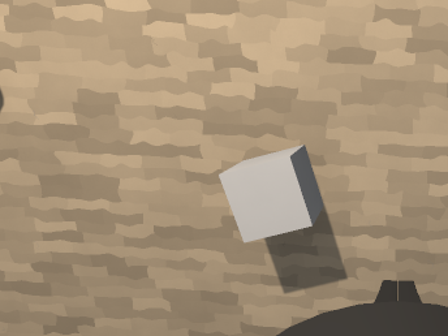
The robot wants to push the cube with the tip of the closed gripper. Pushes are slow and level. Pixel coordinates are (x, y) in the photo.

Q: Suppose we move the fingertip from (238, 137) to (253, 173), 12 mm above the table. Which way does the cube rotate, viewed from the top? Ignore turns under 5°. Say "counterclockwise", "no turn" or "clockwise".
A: counterclockwise
